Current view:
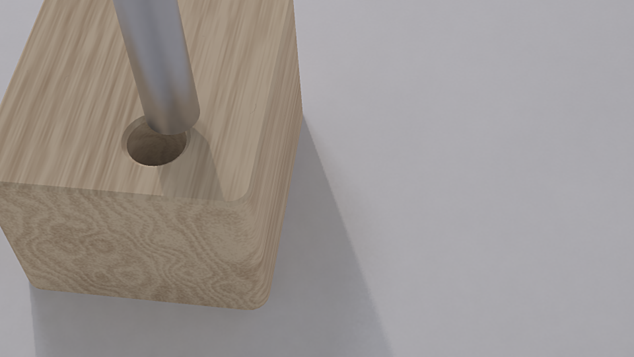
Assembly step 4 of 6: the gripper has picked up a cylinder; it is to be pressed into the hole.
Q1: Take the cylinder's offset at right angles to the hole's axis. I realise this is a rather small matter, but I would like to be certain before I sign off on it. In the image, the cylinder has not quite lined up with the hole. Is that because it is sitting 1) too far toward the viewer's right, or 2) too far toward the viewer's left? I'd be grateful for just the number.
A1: 1

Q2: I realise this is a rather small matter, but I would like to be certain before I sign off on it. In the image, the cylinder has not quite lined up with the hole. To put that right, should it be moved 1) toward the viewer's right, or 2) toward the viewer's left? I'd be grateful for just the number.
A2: 2

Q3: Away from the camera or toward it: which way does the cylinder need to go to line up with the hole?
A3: toward

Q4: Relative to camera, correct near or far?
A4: Near
